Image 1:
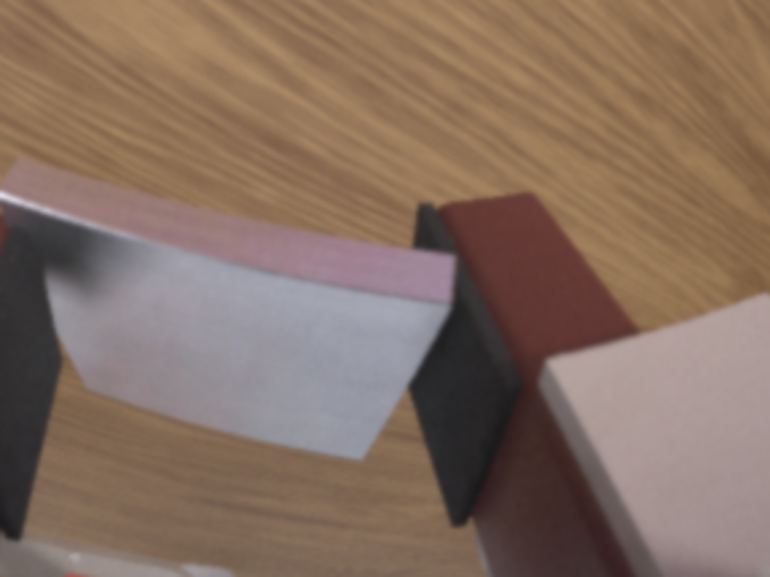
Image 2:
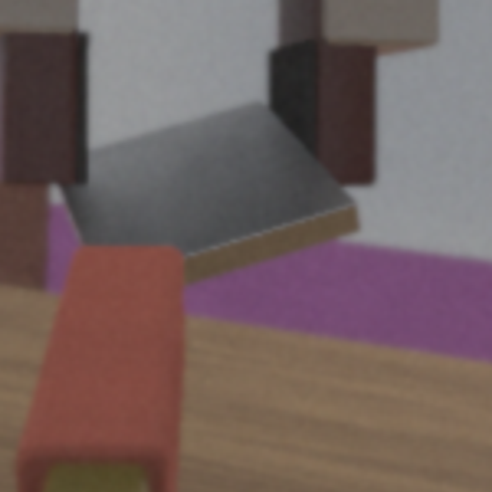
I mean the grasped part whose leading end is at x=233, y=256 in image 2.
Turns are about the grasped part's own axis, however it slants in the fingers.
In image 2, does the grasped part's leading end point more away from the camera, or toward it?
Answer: Toward
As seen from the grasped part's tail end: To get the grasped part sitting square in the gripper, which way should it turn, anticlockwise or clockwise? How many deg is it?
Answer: Anticlockwise, 18°
